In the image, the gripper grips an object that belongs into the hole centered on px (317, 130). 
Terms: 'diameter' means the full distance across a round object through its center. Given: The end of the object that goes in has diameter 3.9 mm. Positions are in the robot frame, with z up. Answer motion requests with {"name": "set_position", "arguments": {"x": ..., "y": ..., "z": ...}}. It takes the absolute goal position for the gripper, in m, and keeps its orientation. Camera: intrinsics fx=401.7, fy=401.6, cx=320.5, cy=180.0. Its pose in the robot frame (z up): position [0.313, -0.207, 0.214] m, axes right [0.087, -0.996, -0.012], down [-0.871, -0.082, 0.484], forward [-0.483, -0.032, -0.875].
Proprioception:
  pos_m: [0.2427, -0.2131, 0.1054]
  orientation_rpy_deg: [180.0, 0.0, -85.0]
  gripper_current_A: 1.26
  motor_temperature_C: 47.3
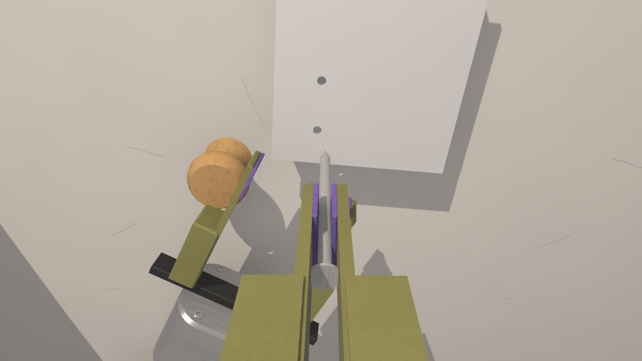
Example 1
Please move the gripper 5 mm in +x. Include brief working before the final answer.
Now at [0.2427, -0.2131, 0.1054]
Move by [0.0050, 0.0000, 0.0000]
x: 0.2427 + 0.0050 = 0.2477
y: -0.2131 + 0.0000 = -0.2131
z: 0.1054 + 0.0000 = 0.1054
Answer: {"name": "set_position", "arguments": {"x": 0.2477, "y": -0.2131, "z": 0.1054}}

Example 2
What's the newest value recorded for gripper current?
1.26 A
